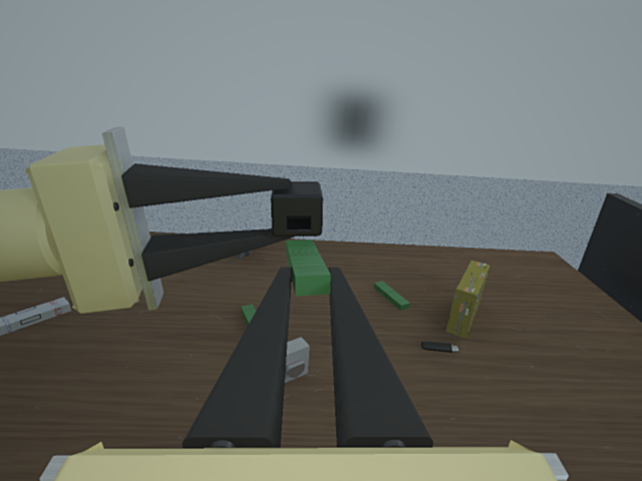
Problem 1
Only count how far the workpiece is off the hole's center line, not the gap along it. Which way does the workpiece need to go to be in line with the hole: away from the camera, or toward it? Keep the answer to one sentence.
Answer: It needs to go toward the camera.
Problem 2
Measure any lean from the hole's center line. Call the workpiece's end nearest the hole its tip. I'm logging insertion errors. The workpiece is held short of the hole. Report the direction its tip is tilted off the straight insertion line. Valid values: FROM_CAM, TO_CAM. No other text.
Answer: FROM_CAM
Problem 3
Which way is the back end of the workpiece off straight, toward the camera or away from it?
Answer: Toward the camera, by 10°.
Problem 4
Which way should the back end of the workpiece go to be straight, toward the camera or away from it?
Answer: Away from the camera, by 10°.
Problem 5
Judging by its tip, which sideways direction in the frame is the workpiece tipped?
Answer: Left
